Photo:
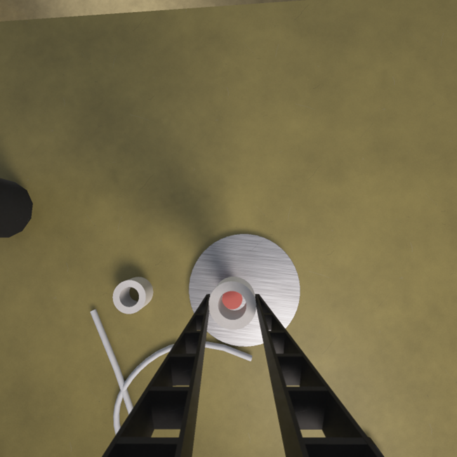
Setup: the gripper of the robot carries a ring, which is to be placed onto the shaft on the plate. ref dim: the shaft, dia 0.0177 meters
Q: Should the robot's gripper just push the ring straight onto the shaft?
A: Not yet. Tilt the ring's tail end 6° to the right, pivoting on its leading end. Move the ring 1.1 mm to the left and 5.7 mm toward the bottom of the picture. Then push it straight on.

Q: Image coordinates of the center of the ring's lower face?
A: (234, 297)

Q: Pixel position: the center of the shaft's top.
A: (232, 299)

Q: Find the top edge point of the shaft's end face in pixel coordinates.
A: (232, 288)

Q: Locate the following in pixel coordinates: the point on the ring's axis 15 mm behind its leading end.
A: (232, 303)

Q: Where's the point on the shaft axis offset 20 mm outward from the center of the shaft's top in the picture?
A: (232, 306)

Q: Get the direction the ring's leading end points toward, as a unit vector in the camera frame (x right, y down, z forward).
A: [0.11, 0.05, 0.99]

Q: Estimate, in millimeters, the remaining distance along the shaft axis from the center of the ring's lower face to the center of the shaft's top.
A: Can't tell exactly from this far: roughly 9 to 29 mm. A closer look would help.

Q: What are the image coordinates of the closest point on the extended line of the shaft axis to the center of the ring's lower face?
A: (232, 304)

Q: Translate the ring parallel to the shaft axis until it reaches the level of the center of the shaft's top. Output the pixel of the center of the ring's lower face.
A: (233, 292)
